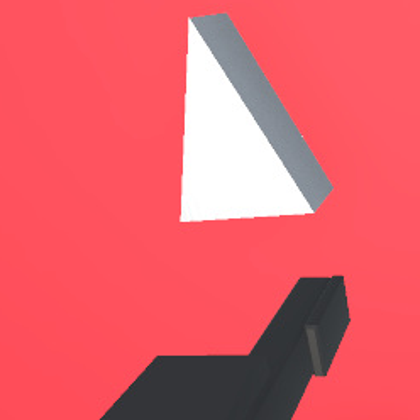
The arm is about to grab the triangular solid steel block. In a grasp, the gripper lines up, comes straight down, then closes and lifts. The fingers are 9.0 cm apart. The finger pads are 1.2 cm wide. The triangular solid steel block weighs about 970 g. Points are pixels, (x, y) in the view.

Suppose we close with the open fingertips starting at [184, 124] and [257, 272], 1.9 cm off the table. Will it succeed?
No
